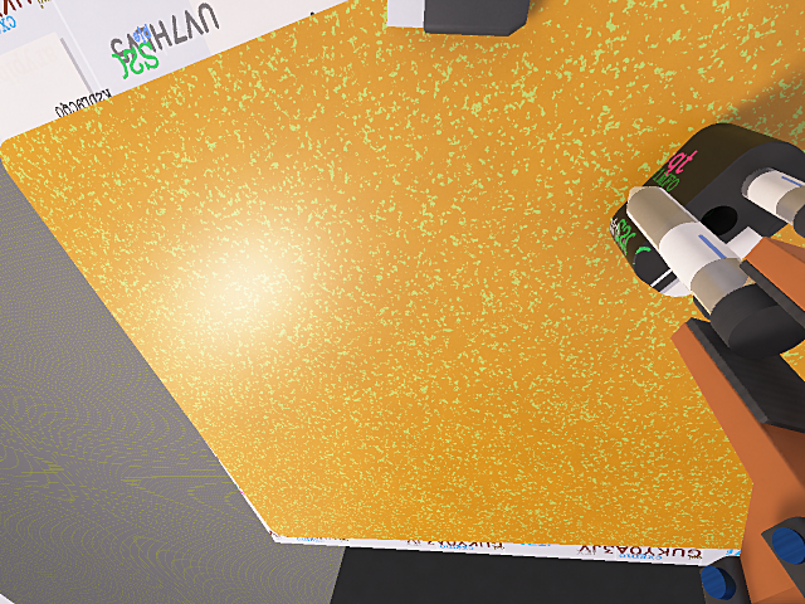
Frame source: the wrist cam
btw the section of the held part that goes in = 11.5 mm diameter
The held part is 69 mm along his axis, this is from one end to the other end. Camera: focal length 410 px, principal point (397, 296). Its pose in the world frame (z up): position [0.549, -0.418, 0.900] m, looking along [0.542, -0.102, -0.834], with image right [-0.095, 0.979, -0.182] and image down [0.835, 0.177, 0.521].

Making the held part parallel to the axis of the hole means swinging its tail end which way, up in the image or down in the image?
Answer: Up
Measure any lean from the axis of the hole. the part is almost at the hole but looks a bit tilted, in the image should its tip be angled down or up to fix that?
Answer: its tip should be angled down.
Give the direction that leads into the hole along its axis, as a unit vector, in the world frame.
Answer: [0.00, 0.00, -1.00]
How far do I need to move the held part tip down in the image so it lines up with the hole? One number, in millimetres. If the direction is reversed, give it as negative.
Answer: 16.9
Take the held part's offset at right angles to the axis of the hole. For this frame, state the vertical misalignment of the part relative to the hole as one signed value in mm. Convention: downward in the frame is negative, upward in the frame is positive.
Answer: +16.9 mm
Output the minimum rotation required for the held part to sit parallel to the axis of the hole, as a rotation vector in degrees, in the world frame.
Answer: [6, -4, 0]
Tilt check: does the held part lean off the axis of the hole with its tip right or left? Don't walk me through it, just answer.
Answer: Left
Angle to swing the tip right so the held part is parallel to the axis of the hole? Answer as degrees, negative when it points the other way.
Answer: 5
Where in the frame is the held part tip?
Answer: (634, 191)
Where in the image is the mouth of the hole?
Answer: (718, 221)
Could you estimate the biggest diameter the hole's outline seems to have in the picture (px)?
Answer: 40 px
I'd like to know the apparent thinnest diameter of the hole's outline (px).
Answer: 28 px
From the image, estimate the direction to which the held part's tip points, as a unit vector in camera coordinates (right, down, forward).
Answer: [0.09, -0.60, 0.80]
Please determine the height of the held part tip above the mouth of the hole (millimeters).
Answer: 24.5 mm
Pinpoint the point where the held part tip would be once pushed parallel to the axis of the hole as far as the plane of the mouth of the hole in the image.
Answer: (614, 171)
